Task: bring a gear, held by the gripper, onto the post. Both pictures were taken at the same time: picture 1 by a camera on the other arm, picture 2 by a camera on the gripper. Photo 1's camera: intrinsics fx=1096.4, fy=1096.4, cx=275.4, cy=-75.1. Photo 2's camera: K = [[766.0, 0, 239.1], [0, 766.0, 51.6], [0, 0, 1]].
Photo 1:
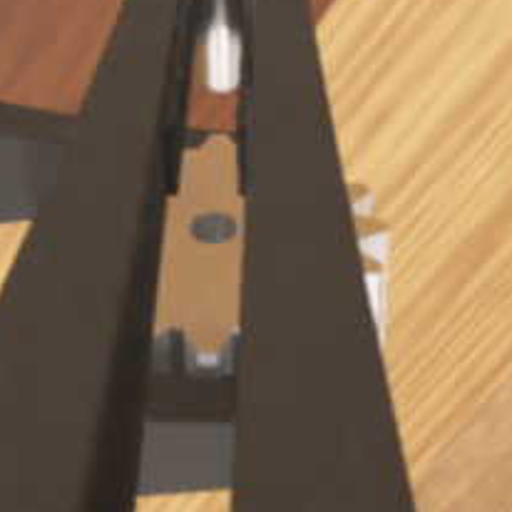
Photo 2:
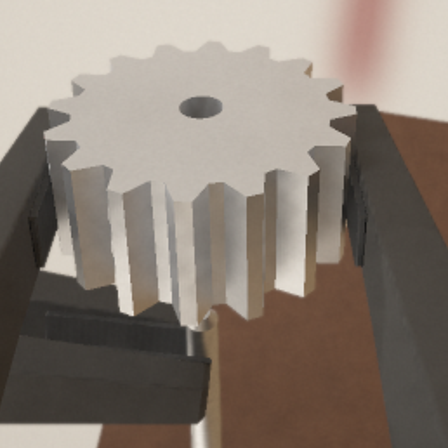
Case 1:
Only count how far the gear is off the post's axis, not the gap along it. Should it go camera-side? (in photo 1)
Yes.

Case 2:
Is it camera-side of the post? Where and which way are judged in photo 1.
No.

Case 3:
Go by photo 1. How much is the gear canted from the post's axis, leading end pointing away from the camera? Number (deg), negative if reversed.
0

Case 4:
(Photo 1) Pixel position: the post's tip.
(222, 86)

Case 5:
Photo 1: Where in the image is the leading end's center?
(214, 227)

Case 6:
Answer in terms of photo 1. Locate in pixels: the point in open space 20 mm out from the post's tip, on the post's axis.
(224, 210)

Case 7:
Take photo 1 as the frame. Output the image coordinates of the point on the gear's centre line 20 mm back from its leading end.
(216, 338)

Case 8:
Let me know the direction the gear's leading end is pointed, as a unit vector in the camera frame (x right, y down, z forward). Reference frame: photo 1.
[0.00, -0.93, -0.36]

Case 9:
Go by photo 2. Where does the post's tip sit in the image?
(201, 312)

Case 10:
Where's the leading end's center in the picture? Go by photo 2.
(205, 217)

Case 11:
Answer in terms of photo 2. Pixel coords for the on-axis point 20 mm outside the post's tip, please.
(197, 229)

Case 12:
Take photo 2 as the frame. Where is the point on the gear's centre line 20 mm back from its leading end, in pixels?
(201, 119)

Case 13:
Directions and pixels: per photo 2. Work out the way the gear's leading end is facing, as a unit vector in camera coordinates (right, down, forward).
[0.01, 0.90, 0.44]

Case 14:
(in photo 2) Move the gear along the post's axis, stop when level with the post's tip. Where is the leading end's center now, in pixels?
(209, 319)

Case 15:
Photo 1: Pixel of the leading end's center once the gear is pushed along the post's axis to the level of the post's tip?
(210, 80)
